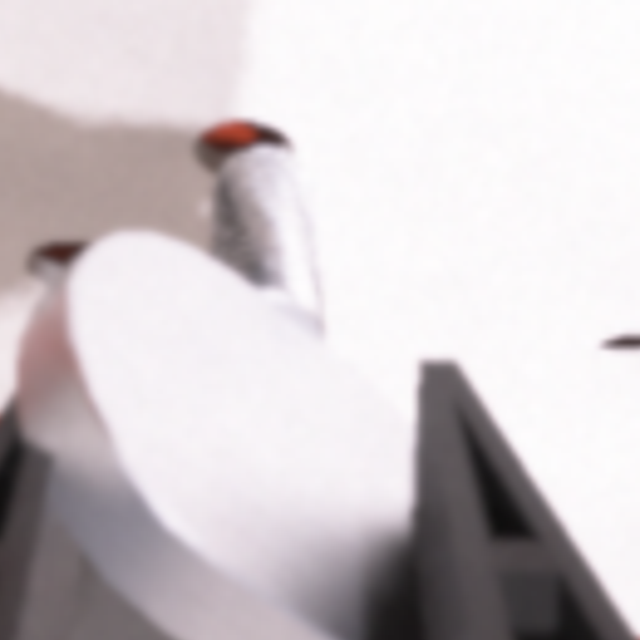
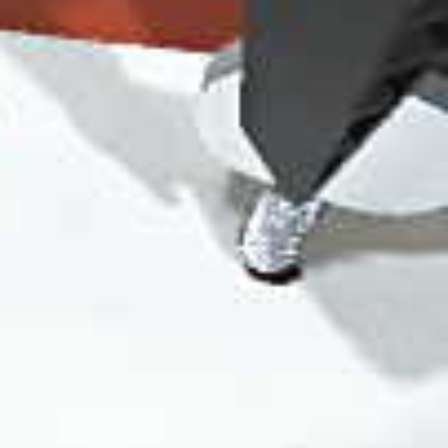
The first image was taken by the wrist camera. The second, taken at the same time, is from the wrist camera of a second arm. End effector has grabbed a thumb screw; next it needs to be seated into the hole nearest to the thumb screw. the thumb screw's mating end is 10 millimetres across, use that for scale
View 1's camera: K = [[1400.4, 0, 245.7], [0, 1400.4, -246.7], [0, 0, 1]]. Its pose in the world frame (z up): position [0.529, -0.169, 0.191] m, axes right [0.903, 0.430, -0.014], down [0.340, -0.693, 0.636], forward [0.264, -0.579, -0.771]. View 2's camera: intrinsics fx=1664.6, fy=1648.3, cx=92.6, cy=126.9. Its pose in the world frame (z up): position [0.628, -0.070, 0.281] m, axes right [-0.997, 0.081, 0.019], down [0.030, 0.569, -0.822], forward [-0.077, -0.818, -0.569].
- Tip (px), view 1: (263, 191)
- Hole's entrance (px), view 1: (244, 150)
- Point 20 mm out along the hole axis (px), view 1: (240, 347)
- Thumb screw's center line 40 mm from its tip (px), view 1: (271, 525)
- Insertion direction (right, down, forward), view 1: [0.01, -0.64, 0.77]
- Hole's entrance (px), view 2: (274, 264)
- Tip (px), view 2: (264, 246)
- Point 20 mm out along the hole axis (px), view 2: (284, 165)
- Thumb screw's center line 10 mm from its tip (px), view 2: (283, 215)
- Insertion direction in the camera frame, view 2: [-0.02, 0.82, 0.57]
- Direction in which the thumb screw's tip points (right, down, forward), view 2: [-0.21, 0.54, 0.81]
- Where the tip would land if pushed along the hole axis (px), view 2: (262, 266)
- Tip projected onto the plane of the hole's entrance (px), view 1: (263, 153)
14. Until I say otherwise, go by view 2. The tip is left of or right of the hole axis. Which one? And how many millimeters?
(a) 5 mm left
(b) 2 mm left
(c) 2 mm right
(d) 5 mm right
b
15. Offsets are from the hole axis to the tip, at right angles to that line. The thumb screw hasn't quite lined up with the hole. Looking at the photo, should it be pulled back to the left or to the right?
It should be pulled back to the right.
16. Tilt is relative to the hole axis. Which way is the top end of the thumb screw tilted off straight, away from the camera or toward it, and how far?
Toward the camera, 20 degrees
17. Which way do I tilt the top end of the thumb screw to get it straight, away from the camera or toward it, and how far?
Away from the camera, 20 degrees
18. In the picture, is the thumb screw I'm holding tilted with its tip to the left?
Yes
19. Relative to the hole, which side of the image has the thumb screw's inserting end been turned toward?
Left
